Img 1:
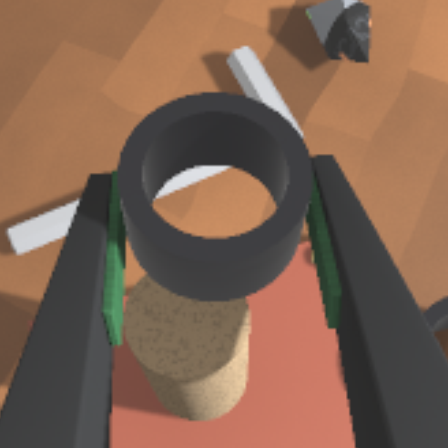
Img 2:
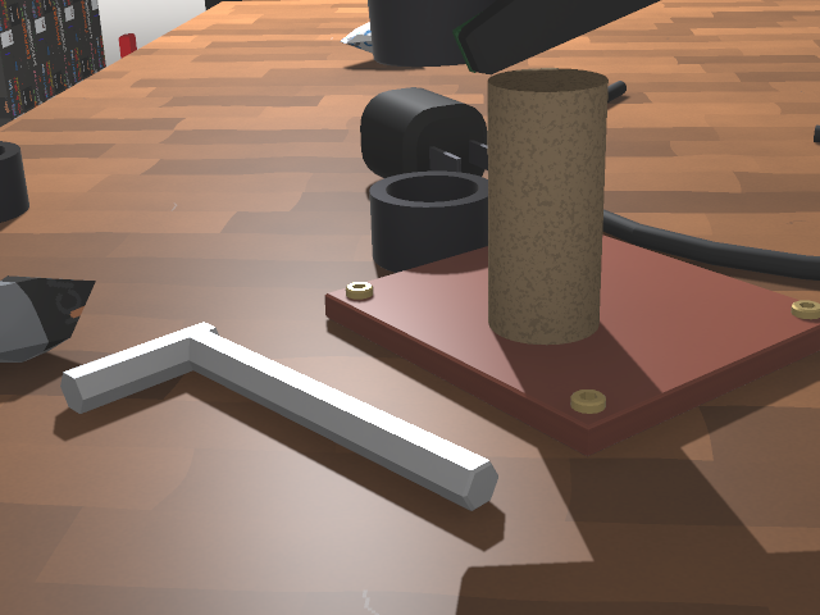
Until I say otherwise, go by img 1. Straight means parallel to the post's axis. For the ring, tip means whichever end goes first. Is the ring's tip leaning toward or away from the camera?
It's leaning toward the camera.
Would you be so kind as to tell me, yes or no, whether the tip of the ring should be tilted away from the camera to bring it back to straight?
Yes
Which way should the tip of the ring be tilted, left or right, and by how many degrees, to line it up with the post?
Right, 3 degrees
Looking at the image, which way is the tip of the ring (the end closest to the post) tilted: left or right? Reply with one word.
left
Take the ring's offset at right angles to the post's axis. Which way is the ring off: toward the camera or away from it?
Away from the camera, 15 mm.
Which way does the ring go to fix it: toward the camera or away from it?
Toward the camera, 15 mm.
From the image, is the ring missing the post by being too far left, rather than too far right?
No
